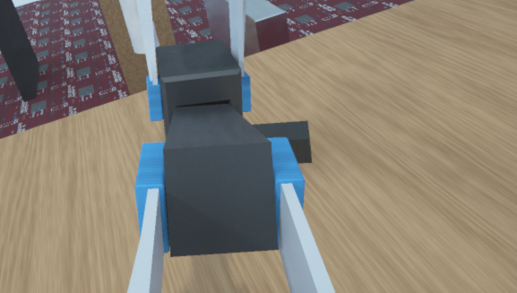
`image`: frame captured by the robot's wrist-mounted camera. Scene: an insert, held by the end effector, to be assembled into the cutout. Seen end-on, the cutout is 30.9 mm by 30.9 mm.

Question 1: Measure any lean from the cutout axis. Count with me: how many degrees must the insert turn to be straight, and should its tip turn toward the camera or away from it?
22 degrees, toward the camera.
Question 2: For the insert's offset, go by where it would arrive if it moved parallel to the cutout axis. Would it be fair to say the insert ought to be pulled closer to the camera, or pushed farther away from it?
pushed
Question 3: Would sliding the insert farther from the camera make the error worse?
No
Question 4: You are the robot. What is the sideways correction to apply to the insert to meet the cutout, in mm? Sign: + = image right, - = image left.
+2 mm
